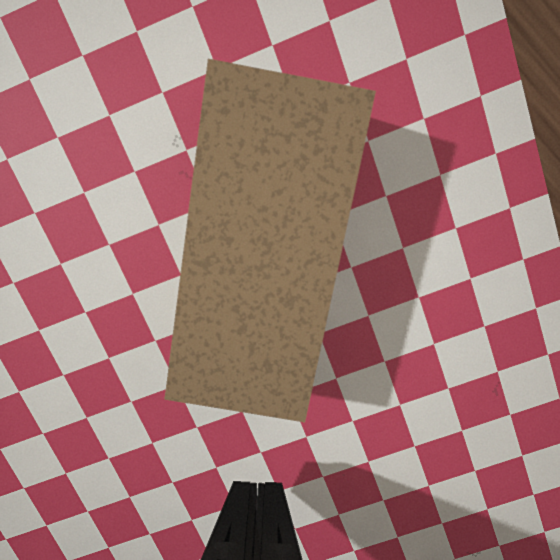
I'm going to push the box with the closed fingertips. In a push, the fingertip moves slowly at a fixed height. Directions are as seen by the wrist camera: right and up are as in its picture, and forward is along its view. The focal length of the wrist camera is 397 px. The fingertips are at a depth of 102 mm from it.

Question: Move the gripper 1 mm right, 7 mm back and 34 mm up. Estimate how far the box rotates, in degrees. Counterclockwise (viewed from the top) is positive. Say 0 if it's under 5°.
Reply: 0
